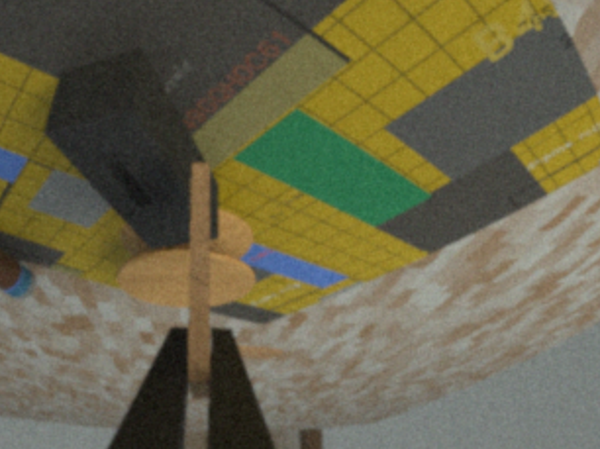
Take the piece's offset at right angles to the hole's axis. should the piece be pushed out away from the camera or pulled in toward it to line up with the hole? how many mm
pushed out away from the camera, 13 mm

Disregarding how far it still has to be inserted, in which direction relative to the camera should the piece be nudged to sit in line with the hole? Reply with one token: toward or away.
away

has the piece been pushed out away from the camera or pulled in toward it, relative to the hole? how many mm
pulled in toward the camera, 13 mm

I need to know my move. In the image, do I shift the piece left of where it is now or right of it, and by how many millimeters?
Left of it, 20 mm

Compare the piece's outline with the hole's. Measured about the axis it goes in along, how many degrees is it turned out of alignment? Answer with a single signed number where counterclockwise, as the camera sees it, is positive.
-18 degrees

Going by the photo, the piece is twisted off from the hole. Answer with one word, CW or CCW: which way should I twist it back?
CCW
